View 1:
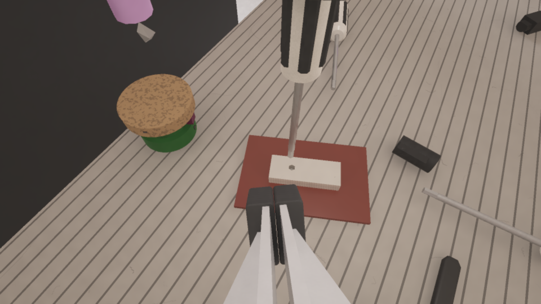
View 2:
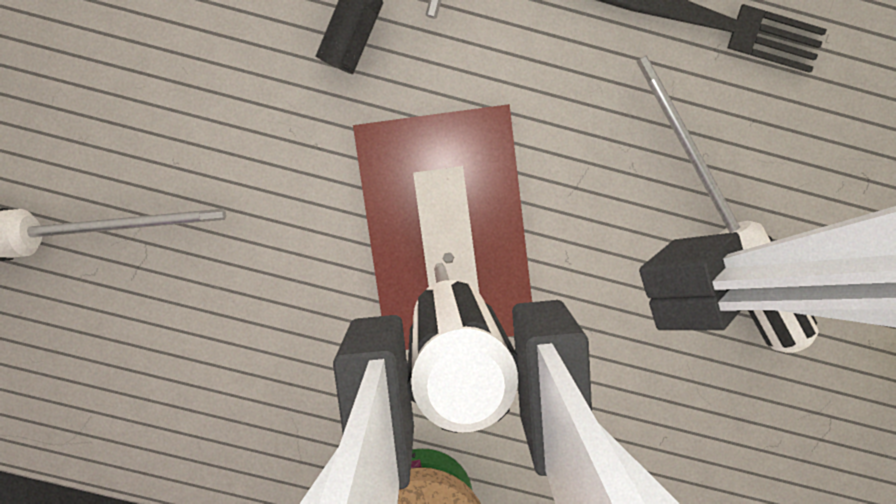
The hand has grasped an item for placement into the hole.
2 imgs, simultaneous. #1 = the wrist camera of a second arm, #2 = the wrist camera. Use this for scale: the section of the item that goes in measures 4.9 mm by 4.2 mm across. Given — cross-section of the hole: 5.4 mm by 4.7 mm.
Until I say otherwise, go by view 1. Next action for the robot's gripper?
Tilt the item's back end 2 degrees further from the camera, pivoting on its tip. Move the item 2.1 mm to the right and 3.9 mm nearer to the camera. Then slide it straight in.
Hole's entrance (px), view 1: [291, 167]
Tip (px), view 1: [290, 155]
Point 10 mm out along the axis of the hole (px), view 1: [292, 160]
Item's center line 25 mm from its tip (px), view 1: [292, 137]
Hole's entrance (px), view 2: [448, 258]
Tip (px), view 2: [439, 267]
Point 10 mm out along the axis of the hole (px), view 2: [448, 261]
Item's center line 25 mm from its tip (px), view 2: [442, 278]
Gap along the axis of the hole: 10.6 mm
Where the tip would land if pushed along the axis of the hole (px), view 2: [439, 263]
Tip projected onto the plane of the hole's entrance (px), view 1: [289, 163]
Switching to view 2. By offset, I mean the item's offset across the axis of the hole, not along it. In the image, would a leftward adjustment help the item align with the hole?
No
